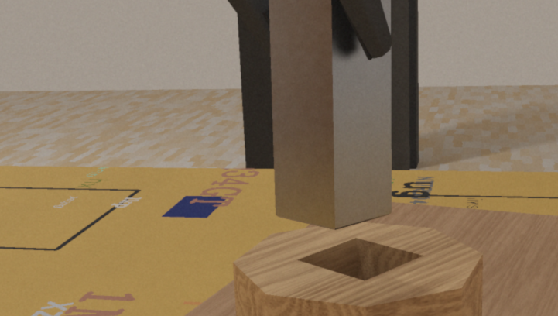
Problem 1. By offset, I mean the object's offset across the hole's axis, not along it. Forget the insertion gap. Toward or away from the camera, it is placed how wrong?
Too much toward the camera
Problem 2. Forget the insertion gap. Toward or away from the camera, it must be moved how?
Away from the camera
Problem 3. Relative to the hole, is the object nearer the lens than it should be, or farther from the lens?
Nearer
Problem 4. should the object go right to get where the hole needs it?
yes
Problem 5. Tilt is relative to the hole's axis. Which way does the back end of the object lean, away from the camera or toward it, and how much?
Away from the camera, 3 degrees.
